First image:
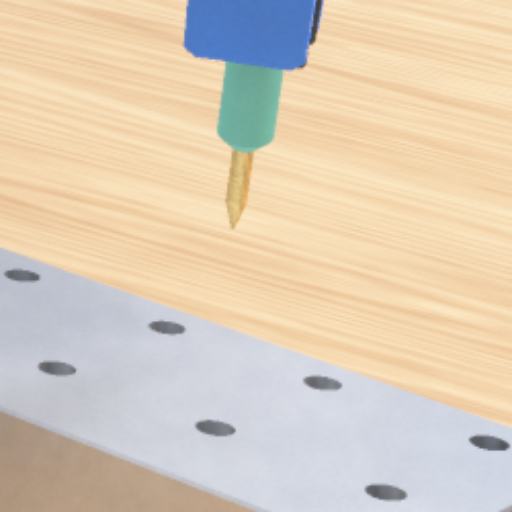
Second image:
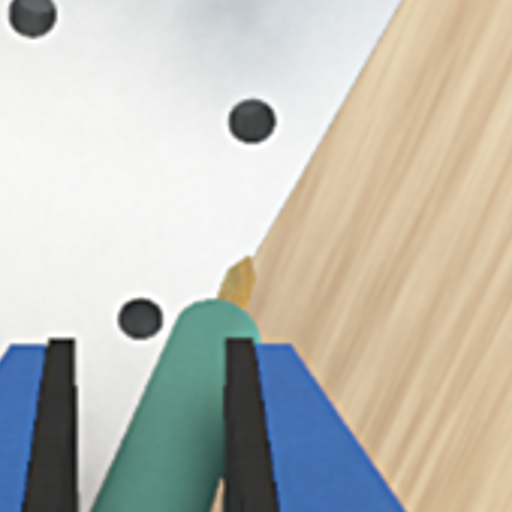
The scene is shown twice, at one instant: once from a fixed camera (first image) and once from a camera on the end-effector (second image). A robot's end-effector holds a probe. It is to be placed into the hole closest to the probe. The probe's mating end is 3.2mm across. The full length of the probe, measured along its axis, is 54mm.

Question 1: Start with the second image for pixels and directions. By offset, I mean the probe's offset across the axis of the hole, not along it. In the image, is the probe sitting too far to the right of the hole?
No
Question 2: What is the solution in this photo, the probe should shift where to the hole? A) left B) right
B
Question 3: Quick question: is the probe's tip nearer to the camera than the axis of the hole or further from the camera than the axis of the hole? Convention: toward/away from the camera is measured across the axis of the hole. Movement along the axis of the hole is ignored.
further
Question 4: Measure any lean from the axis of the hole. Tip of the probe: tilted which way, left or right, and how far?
14° to the right
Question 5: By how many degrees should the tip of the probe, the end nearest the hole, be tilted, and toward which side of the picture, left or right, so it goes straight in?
14° to the left
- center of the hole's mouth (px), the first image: (167, 327)
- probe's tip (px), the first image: (232, 228)
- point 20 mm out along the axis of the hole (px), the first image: (183, 202)
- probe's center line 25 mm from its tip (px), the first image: (252, 82)
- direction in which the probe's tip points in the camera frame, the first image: [-0.04, 0.82, 0.57]
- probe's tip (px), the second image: (248, 256)
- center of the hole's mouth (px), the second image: (252, 121)
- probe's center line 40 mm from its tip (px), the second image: (154, 503)
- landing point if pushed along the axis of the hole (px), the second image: (237, 185)
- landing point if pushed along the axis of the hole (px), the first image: (216, 339)
